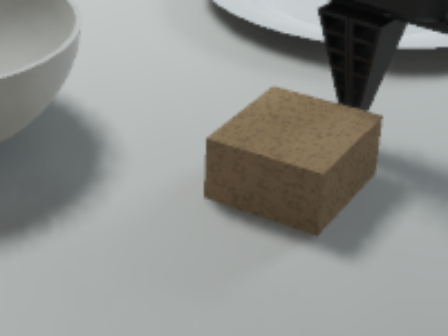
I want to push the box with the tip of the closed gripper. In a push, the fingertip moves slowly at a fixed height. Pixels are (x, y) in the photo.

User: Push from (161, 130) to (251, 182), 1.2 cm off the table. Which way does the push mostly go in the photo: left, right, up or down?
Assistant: right

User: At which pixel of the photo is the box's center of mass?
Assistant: (293, 156)

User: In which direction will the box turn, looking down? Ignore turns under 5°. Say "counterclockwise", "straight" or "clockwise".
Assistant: counterclockwise
